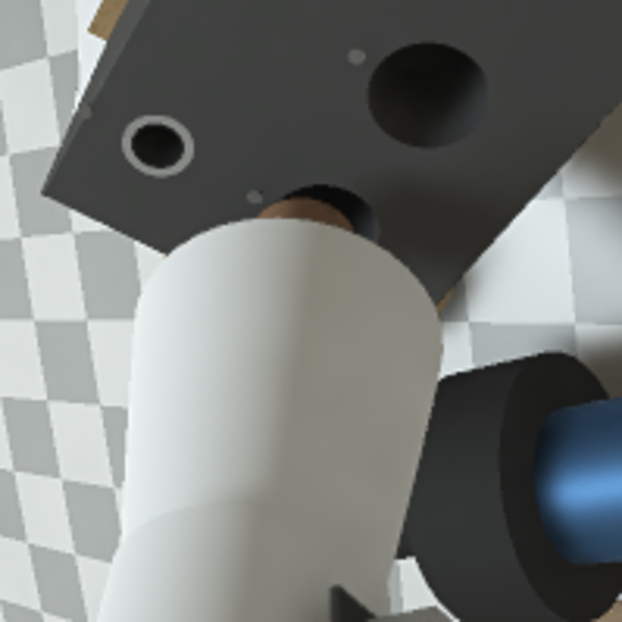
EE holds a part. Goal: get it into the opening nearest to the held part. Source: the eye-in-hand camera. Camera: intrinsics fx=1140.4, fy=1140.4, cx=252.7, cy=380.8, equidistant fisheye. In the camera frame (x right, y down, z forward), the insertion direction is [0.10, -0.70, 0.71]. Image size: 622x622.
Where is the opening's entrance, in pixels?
(323, 231)
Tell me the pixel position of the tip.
(303, 242)
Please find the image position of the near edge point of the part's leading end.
(307, 198)
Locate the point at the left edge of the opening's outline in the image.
(267, 225)
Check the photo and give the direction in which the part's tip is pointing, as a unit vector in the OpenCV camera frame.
[0.12, -0.67, 0.73]
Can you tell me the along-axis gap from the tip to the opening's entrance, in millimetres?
7.9
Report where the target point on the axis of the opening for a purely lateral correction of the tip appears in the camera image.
(319, 269)
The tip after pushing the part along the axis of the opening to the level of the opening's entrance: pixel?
(307, 204)
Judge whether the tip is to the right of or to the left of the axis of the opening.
left
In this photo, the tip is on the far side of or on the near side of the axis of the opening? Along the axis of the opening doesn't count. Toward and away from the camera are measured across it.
near side
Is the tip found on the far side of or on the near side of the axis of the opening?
near side
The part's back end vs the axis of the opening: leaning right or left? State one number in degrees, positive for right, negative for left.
-1.2
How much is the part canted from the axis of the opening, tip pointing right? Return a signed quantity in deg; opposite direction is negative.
1.2
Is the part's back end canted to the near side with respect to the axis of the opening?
yes
